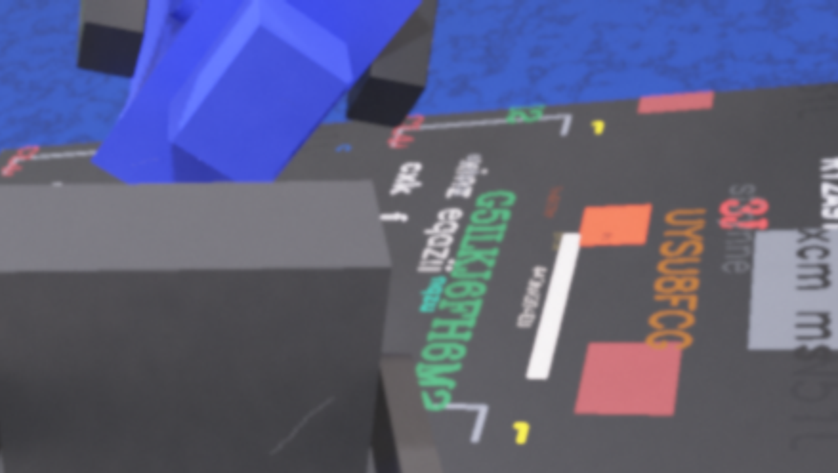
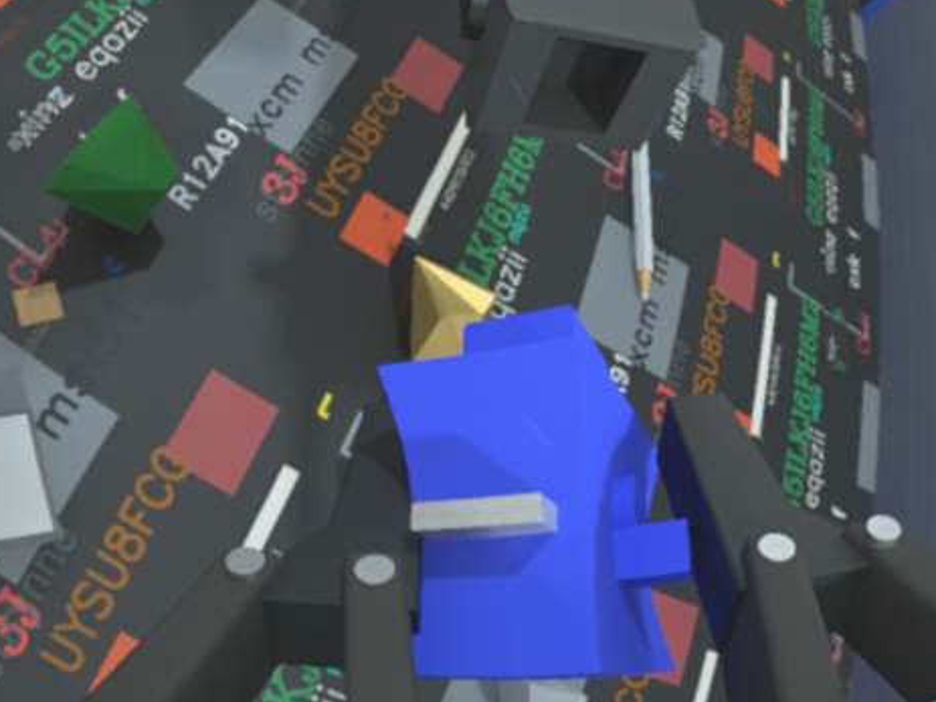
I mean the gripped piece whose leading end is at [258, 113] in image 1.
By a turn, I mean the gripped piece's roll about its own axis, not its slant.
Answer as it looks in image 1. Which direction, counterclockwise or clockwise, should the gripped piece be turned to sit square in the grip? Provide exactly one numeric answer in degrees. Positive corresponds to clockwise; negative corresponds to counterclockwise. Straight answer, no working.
-23

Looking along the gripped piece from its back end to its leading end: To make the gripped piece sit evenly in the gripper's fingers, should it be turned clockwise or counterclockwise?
clockwise

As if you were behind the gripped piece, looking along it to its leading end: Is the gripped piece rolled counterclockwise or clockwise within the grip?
counterclockwise
